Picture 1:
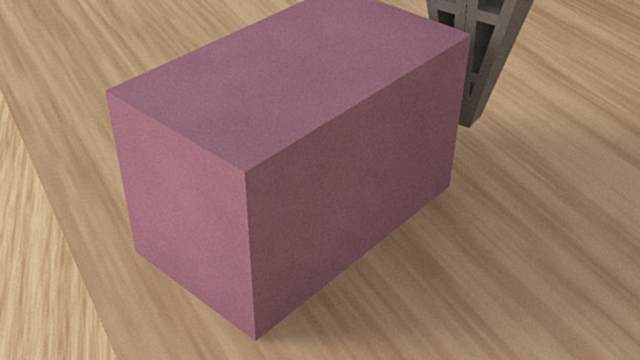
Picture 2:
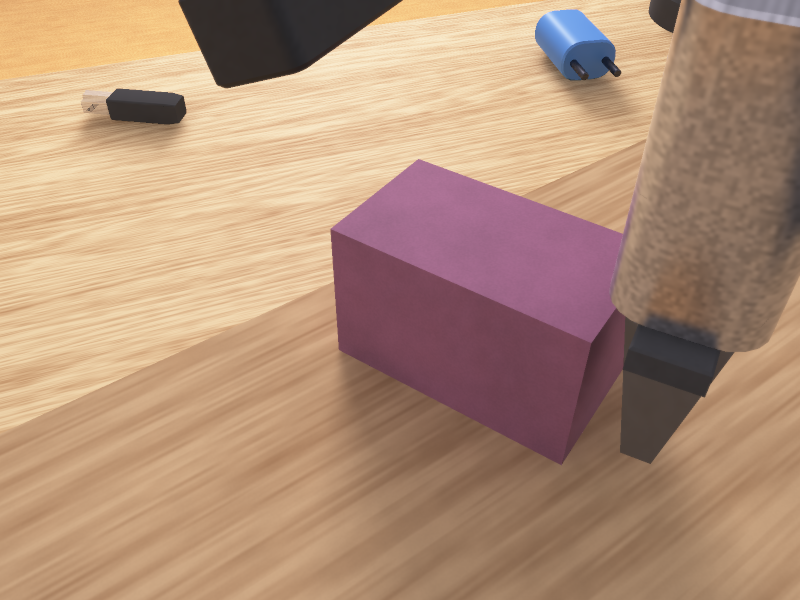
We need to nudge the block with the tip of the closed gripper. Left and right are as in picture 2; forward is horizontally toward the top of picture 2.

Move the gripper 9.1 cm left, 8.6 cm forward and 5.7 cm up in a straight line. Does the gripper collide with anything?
Yes
